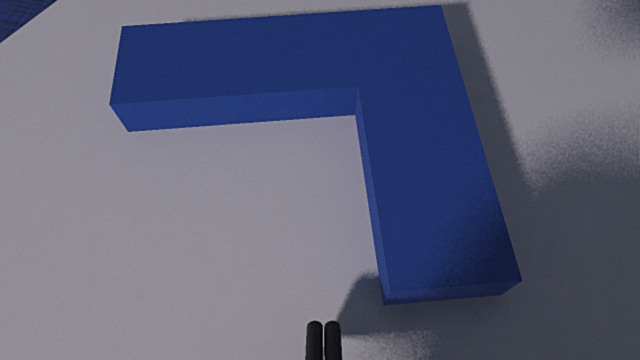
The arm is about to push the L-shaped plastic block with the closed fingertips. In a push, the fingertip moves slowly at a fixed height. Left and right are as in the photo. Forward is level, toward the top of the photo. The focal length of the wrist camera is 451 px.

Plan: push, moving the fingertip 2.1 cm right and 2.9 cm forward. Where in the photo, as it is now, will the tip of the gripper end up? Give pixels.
(409, 210)

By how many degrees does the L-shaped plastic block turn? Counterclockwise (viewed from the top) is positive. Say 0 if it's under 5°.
12
